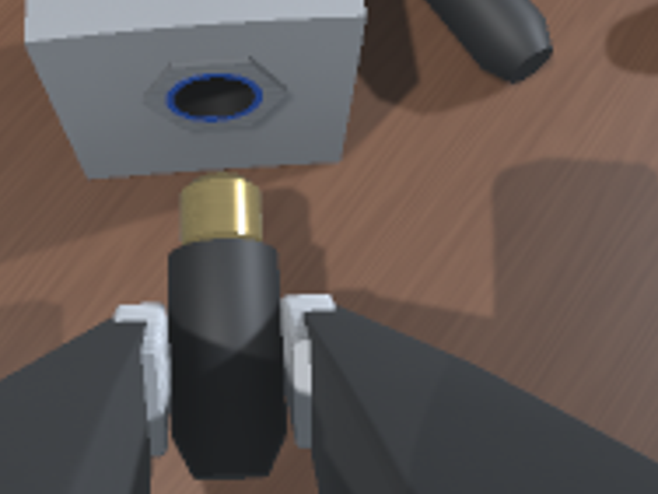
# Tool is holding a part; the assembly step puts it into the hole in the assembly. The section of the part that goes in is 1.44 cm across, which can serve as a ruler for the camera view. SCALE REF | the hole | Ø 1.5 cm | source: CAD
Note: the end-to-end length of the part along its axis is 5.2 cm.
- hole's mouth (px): (214, 98)
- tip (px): (219, 183)
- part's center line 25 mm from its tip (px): (225, 318)
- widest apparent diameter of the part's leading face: 56 px
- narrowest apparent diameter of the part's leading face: 22 px
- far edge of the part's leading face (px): (220, 194)
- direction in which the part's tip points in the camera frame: [-0.04, -0.97, 0.22]

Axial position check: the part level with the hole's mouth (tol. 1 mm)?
no
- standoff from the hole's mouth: 15.2 mm
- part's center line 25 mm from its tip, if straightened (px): (227, 317)
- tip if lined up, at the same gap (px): (218, 173)
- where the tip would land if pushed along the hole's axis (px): (215, 110)

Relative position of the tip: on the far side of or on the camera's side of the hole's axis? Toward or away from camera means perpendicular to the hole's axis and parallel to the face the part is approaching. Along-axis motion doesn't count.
far side

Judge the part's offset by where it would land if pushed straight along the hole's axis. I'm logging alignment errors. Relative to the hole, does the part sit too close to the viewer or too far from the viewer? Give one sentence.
It sits too far from the viewer.
